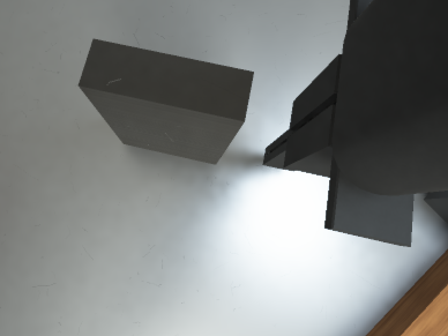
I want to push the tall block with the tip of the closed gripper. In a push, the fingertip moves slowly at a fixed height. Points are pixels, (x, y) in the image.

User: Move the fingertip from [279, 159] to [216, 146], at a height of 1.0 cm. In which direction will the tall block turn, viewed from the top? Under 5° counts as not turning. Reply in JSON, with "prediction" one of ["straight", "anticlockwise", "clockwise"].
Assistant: {"prediction": "straight"}
